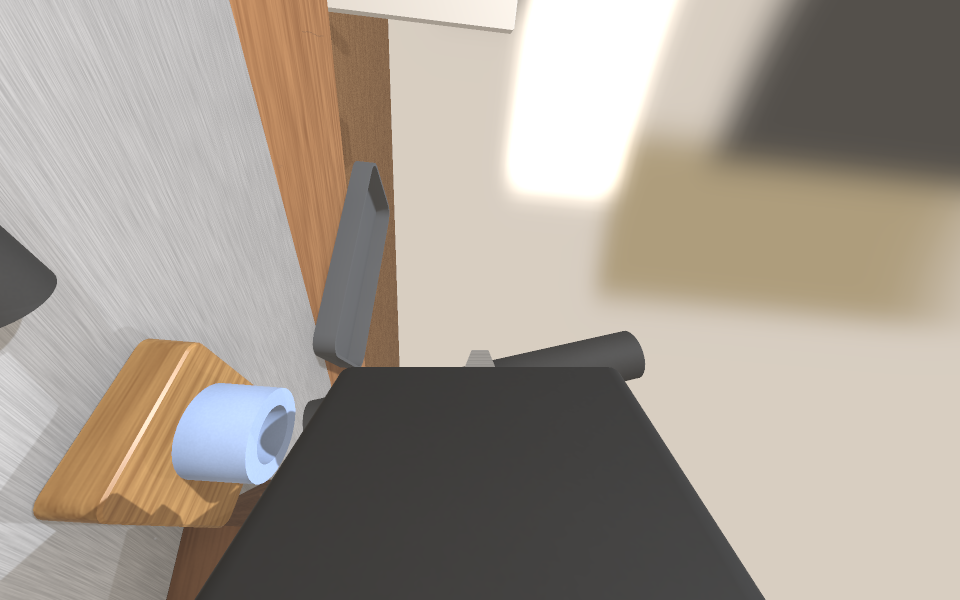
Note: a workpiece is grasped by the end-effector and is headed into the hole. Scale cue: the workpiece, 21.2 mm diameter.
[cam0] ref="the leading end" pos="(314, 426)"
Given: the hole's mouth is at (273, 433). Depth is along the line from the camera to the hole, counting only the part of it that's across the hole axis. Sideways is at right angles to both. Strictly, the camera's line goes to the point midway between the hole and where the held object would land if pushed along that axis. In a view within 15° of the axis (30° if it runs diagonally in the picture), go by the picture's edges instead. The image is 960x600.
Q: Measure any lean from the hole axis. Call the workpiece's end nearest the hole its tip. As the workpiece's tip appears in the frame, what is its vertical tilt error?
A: Tip tilted down
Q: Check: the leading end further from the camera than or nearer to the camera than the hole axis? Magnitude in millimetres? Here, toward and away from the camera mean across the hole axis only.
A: Further, 3.1 mm
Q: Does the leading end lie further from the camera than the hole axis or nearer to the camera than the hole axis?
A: Further
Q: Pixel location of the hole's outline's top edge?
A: (281, 405)
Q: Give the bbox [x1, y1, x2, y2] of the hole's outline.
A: [256, 405, 287, 464]
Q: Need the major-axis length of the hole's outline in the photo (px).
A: 62 px
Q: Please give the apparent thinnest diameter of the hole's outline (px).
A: 25 px
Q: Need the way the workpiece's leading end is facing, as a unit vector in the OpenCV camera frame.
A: [-0.98, 0.20, -0.09]
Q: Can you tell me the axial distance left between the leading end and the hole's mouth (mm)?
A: 13.9 mm
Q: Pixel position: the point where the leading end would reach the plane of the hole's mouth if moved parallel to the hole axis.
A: (279, 424)
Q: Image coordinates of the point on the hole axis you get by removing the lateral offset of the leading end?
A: (309, 436)
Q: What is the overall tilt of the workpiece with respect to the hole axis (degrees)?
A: 17 deg
